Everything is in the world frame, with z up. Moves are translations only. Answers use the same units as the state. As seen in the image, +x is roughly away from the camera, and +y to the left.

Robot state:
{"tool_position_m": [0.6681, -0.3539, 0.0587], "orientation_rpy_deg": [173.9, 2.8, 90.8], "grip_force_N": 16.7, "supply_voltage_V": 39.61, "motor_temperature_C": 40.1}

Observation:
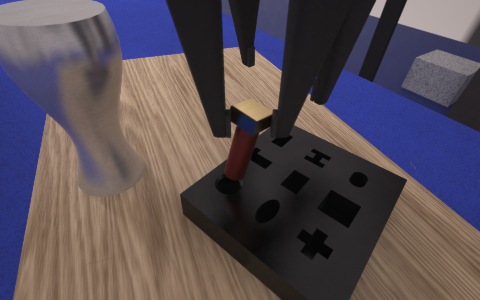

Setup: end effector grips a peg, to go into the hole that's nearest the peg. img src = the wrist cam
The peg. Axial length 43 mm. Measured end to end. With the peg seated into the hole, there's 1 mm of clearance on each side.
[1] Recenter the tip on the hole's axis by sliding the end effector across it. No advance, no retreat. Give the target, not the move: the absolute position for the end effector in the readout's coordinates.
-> [0.6690, -0.3511, 0.0587]

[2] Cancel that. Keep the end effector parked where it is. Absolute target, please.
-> [0.6681, -0.3539, 0.0587]
